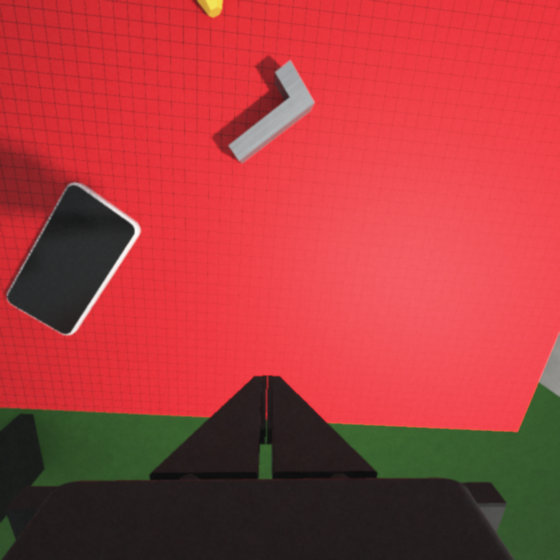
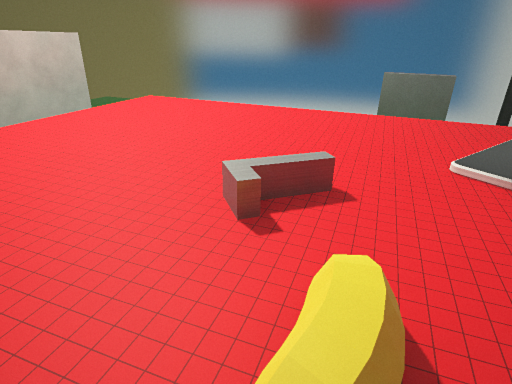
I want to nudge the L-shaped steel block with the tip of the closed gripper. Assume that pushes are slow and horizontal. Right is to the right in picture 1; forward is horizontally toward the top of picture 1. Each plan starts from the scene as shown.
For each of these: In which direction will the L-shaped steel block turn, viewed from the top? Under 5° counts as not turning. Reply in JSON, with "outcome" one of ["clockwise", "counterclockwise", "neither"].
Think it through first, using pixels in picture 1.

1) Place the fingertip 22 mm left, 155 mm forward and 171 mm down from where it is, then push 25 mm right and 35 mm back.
Center of mass: [274, 118]
Path: [240, 92] to [270, 139]
Looking along the push, its line passes 12 mm right of the center of mass.
Pushing on the right turns it counterclockwise.
Answer: {"outcome": "counterclockwise"}

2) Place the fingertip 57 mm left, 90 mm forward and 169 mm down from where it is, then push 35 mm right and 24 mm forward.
Center of mass: [274, 118]
Path: [203, 175] to [241, 145]
The line of the push goes through the center of mass.
That leaves almost no lever to turn it.
Answer: {"outcome": "neither"}

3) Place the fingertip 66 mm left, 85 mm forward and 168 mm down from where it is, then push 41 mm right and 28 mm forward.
Center of mass: [274, 118]
Path: [193, 181] to [238, 147]
The line of the push goes through the center of mass.
That leaves almost no lever to turn it.
Answer: {"outcome": "neither"}
